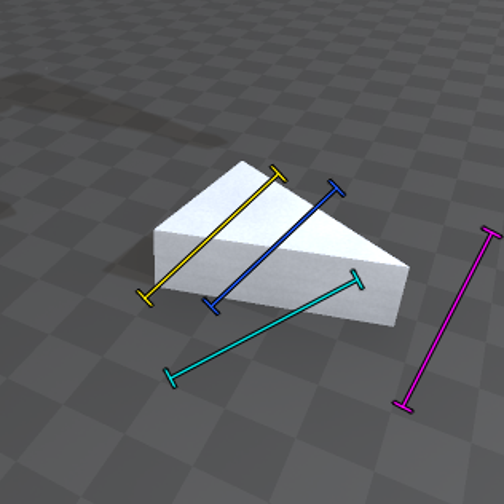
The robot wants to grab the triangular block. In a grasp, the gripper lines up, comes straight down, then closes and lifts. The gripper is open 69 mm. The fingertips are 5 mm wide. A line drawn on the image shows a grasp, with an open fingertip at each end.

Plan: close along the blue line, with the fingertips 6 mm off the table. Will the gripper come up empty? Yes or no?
No
